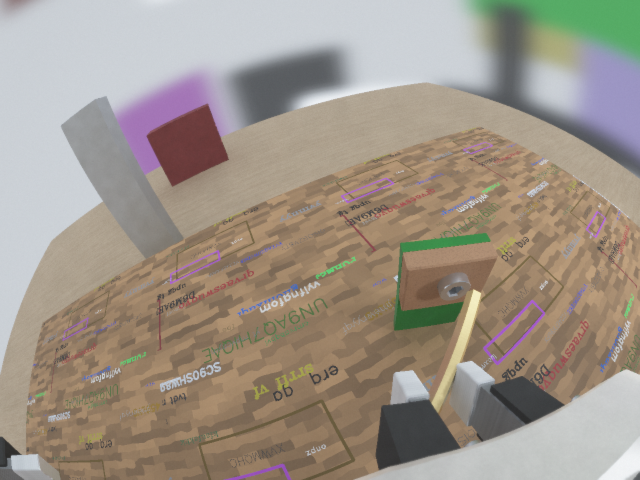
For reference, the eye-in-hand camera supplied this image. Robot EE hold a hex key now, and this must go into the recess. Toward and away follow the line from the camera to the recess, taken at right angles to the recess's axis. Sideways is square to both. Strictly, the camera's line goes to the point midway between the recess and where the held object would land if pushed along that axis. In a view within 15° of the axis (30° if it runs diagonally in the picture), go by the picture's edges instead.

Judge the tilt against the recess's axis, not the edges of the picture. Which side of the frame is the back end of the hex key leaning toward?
Left
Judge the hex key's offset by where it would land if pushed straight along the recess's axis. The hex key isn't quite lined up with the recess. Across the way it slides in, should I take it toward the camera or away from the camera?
away
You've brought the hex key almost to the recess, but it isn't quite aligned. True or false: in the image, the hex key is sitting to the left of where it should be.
False
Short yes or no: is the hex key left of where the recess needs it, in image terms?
No
